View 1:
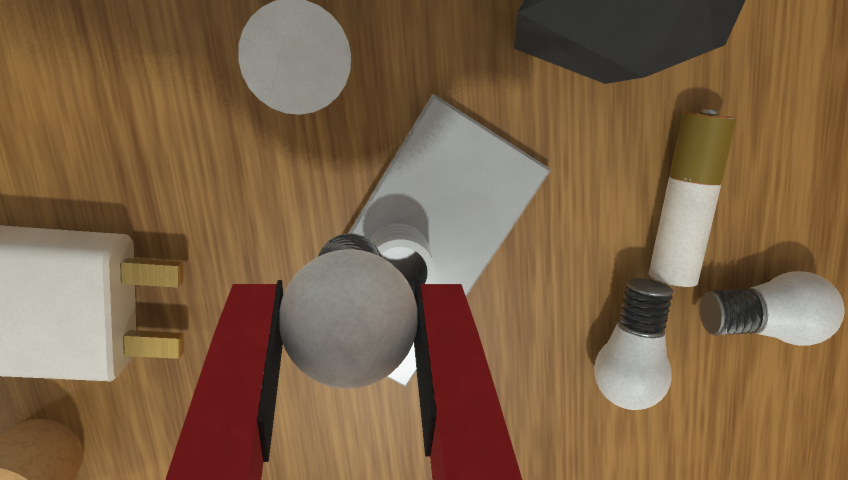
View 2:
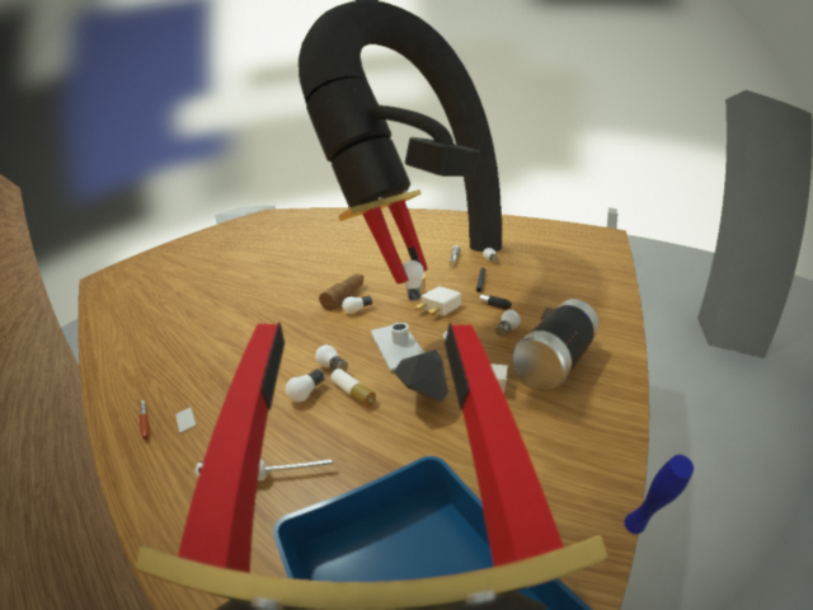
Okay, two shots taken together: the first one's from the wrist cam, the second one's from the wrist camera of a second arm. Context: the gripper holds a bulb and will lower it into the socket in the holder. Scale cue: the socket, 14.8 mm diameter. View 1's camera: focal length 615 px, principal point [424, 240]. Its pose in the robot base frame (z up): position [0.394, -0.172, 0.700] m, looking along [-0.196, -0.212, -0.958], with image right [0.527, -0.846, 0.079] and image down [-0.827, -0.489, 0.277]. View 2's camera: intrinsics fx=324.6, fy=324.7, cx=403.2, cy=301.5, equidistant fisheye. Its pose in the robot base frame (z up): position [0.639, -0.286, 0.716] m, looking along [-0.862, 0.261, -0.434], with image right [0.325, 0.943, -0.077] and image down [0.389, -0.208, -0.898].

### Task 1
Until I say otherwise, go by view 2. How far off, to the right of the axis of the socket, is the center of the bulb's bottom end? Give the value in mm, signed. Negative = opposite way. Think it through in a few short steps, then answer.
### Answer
Leading end at [414, 298], socket at [399, 326]
Gap along the axis ≈ 32.0 mm
Pushed straight in, it lands at [416, 325]
Its miss has a component of 17.0 px right
Scale that way ≈ 0.94 px/mm
Offset = 17.0 / 0.94 = 18.1 mm
Answer: 18.1
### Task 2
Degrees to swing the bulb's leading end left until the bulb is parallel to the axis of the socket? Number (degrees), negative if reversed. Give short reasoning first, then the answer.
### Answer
Leading end at [414, 298]
30 mm back along its center line: [411, 270]
If it were straight, that would be at [412, 270]
The difference has a component of 0.7 px left
At about 1.02 px/mm, that's 0.7 / 1.02 = 0.7 mm
Its tail end leans asin(0.7 / 30) = 1° that way, so its leading end points right
Answer: 1
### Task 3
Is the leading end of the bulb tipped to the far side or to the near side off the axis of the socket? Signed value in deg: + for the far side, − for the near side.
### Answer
1
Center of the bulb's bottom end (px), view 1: [349, 263]
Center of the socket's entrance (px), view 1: [400, 273]
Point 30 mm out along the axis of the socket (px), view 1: [405, 317]
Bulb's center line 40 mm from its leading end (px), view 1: [349, 348]
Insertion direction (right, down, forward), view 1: [-0.08, -0.28, 0.96]
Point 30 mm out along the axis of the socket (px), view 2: [396, 301]
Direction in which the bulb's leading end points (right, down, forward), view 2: [0.10, 0.89, 0.45]
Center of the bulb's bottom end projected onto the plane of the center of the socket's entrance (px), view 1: [354, 224]
